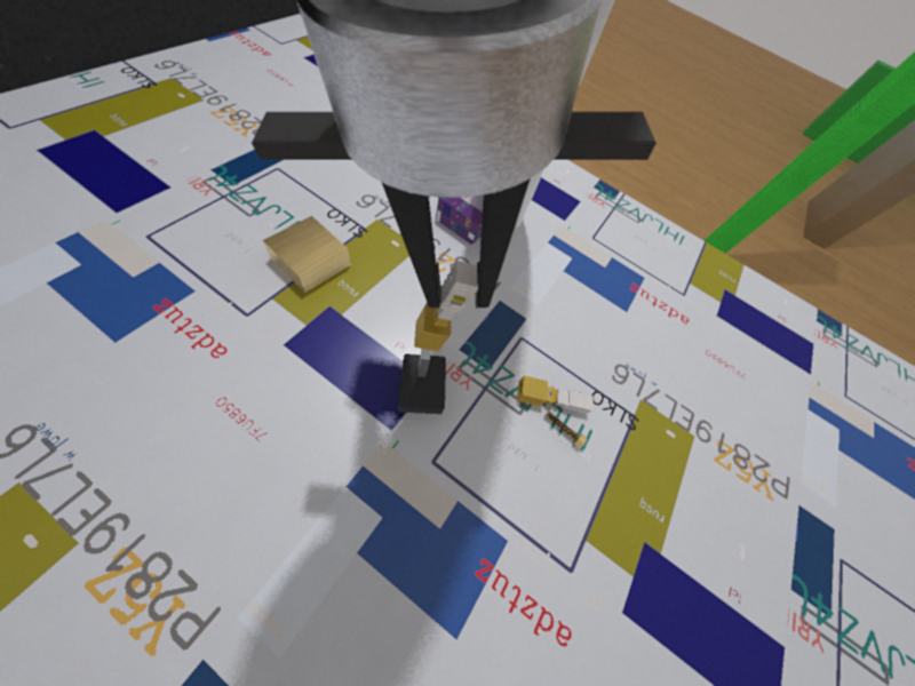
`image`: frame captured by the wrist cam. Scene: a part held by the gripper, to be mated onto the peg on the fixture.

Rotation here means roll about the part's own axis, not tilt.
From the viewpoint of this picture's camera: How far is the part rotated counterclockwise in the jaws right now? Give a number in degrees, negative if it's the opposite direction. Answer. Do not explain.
-0.1

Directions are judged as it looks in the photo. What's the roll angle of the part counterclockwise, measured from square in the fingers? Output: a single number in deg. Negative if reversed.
-0.1
